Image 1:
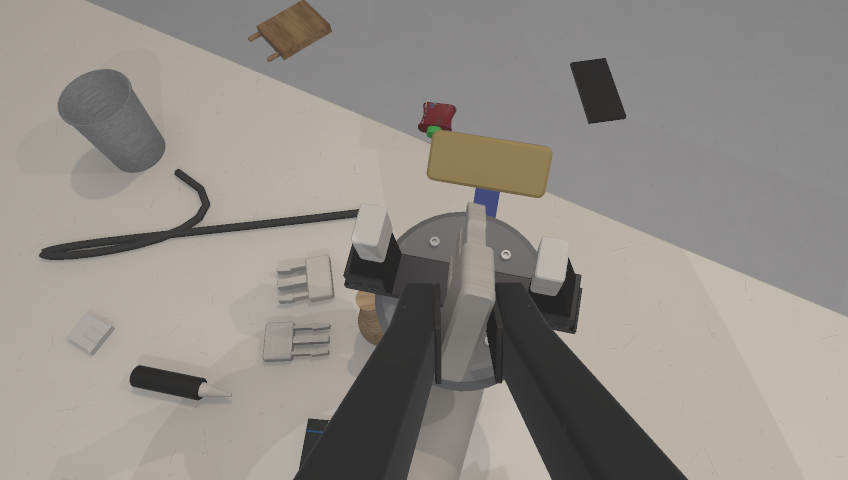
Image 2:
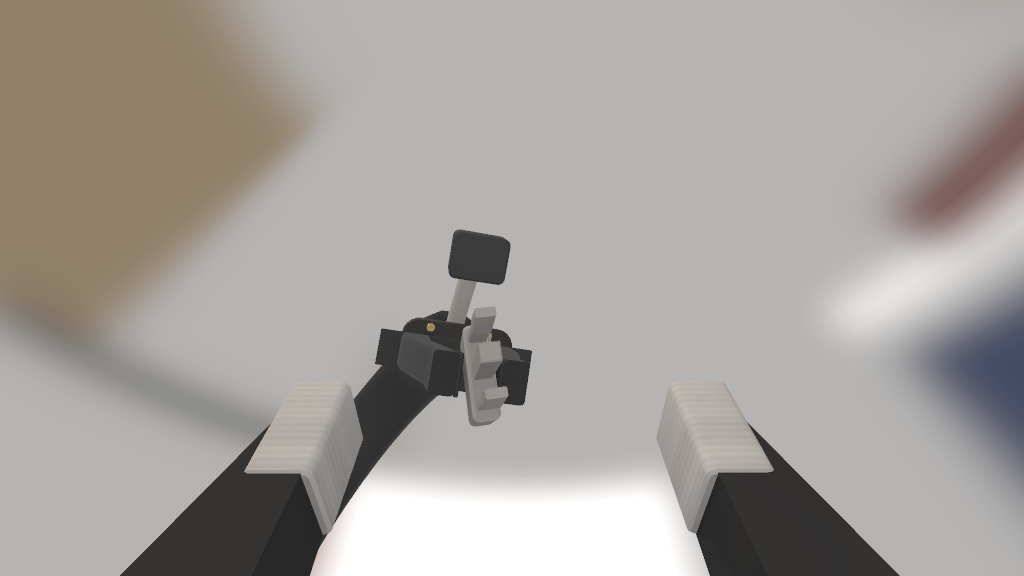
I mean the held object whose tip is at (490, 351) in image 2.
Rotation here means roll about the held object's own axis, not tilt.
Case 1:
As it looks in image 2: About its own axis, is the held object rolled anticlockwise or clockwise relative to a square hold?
anticlockwise
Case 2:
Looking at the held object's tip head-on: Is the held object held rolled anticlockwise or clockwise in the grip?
anticlockwise
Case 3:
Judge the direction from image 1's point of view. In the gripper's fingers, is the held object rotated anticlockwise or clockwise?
clockwise
